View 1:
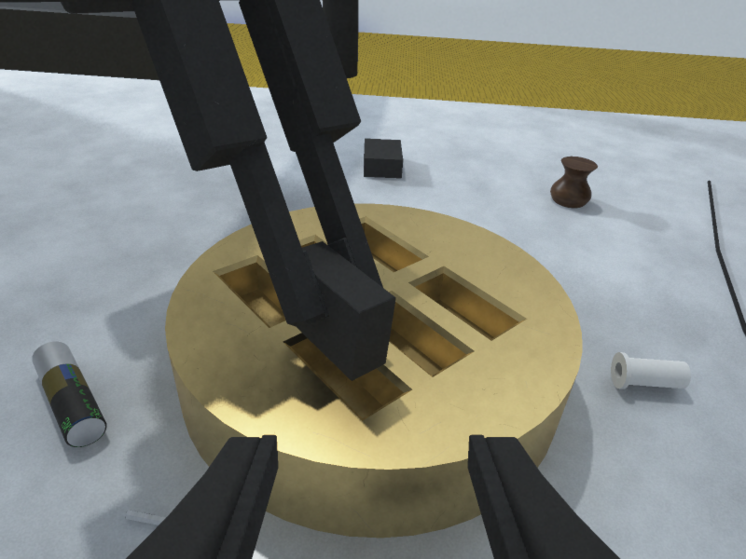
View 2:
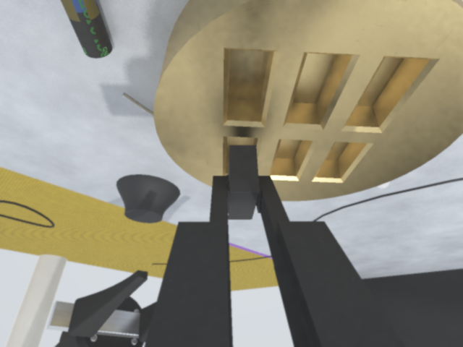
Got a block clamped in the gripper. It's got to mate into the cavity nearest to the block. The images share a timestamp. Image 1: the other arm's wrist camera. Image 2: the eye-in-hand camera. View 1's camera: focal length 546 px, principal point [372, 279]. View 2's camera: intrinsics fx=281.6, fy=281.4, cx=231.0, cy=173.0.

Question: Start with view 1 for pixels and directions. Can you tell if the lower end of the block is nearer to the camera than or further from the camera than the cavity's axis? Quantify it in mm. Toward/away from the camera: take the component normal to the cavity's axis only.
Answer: 5 mm further
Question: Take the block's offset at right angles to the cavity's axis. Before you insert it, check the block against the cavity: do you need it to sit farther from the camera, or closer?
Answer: Closer
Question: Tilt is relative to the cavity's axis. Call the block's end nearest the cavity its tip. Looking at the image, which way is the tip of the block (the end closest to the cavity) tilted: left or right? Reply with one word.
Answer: left
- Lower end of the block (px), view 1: [333, 340]
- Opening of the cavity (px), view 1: [344, 364]
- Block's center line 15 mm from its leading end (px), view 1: [336, 306]
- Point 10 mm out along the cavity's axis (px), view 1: [345, 343]
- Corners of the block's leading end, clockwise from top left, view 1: [286, 317], [318, 304], [385, 364], [351, 381]
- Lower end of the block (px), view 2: [240, 163]
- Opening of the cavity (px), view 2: [240, 159]
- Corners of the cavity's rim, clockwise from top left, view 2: [226, 138], [258, 140], [251, 177], [225, 175]
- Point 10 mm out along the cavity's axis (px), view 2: [239, 173]
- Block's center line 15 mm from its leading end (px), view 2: [241, 185]
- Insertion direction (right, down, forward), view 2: [0.03, -0.86, 0.51]
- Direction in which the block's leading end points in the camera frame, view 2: [-0.01, -0.87, 0.49]
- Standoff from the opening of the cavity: 7 mm
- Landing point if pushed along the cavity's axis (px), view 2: [240, 153]
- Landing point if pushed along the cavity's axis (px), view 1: [333, 354]
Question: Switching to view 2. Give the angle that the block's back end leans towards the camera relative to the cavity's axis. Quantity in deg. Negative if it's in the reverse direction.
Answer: -1
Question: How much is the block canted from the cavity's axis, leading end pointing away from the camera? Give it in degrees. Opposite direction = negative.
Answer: -1
